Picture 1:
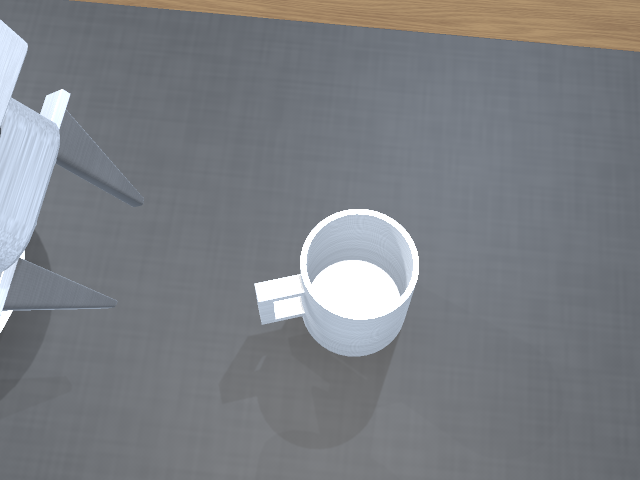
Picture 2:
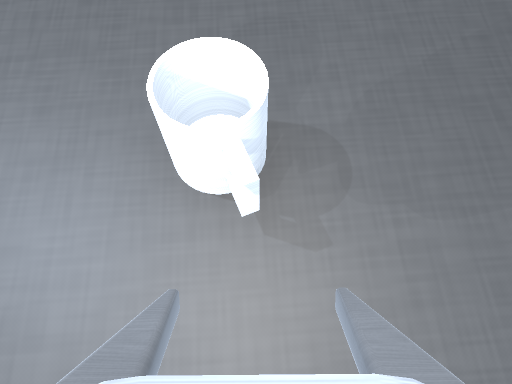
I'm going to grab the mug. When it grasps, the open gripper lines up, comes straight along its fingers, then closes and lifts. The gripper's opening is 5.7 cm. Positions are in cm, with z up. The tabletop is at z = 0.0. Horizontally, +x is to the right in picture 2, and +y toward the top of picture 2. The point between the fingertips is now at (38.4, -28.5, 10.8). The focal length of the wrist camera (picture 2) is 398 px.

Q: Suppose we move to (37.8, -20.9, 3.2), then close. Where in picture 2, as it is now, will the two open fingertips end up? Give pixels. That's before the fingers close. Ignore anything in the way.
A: (201, 196) and (293, 196)

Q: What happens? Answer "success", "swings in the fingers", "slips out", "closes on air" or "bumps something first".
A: success
